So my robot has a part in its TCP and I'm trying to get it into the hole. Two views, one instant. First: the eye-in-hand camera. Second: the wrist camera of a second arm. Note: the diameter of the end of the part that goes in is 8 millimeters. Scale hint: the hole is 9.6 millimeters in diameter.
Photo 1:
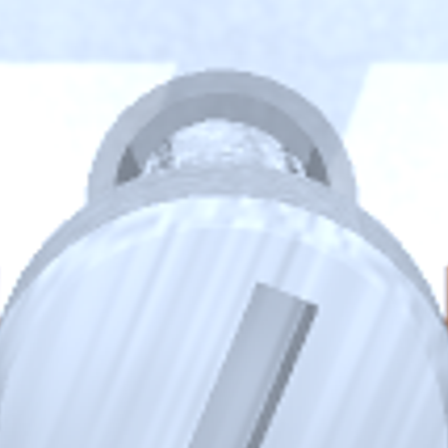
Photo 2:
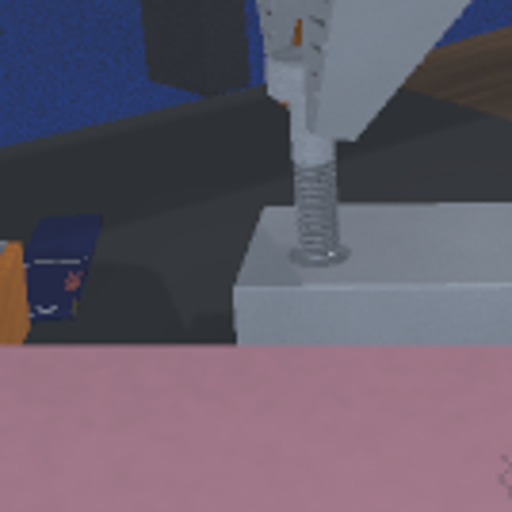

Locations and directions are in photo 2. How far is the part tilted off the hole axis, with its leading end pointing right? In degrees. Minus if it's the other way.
0
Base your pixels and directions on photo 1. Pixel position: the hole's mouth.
[221, 206]
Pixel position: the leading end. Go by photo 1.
[221, 209]
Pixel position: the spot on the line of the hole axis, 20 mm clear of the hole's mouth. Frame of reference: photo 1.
[221, 312]
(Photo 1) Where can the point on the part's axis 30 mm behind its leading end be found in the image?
[221, 386]
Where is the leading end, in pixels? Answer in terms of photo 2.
[319, 251]
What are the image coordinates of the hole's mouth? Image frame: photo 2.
[319, 254]
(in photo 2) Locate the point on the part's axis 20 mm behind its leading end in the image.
[313, 149]
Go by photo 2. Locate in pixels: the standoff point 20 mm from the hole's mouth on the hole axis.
[313, 152]
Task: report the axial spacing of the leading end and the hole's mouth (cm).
0.06 cm
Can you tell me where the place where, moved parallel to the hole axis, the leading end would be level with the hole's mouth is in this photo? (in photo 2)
[319, 254]
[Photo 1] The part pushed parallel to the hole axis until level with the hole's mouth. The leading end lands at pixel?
[221, 206]
